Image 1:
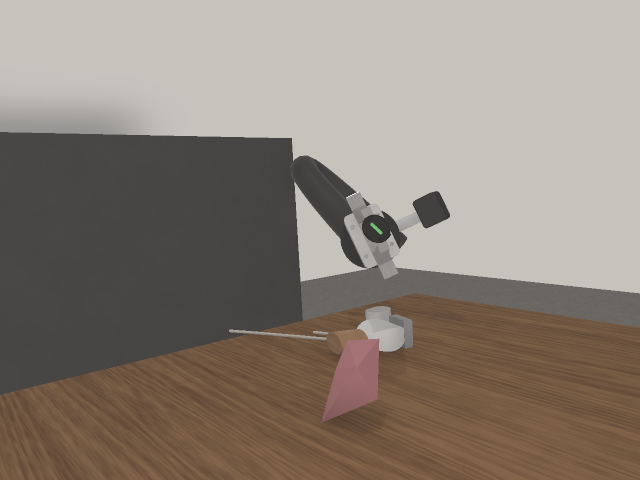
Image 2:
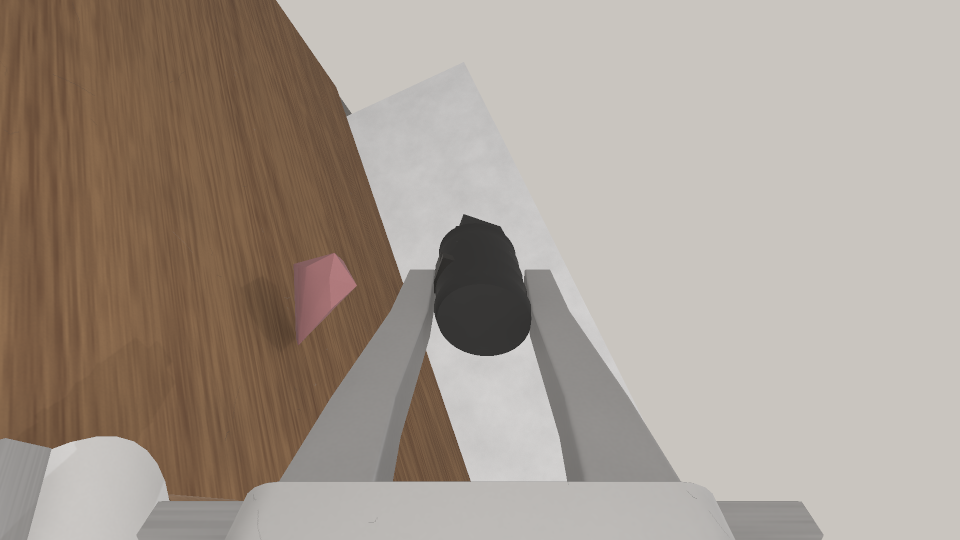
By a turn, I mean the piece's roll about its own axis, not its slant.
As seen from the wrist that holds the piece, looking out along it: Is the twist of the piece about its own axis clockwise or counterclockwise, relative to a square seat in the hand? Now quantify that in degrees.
Clockwise, 20°
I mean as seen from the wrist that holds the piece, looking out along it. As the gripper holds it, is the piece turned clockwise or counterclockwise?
Clockwise
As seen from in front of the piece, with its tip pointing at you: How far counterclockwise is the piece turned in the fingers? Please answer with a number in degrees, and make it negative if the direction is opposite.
+20
